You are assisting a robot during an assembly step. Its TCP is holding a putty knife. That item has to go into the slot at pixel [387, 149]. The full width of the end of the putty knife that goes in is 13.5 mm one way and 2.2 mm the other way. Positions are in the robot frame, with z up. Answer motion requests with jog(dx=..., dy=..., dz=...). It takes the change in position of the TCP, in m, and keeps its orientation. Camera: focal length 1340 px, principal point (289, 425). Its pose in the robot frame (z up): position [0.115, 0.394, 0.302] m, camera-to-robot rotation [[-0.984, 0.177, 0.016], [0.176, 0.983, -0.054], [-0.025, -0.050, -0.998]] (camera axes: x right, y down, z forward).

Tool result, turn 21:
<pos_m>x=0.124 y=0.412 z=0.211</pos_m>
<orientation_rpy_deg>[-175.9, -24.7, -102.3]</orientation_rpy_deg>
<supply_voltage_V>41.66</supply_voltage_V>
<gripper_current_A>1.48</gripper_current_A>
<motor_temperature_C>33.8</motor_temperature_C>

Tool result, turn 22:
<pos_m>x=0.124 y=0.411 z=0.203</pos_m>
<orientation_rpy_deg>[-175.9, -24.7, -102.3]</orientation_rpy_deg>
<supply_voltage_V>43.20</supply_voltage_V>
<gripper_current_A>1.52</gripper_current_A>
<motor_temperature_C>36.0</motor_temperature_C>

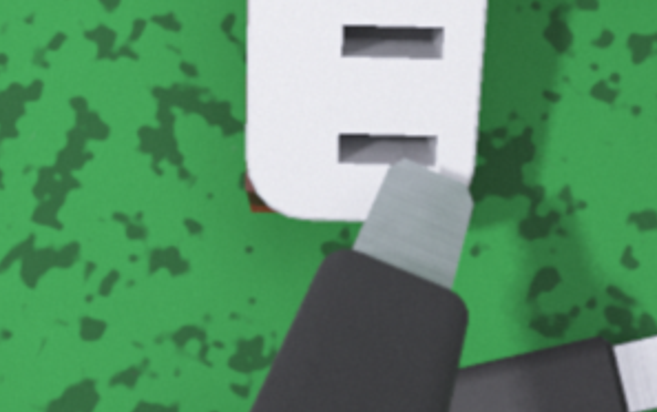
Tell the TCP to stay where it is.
jog(dx=0.000, dy=0.000, dz=0.000)
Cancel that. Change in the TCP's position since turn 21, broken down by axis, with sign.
x=0.000 y=-0.001 z=-0.008
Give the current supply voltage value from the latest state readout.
43.20 V
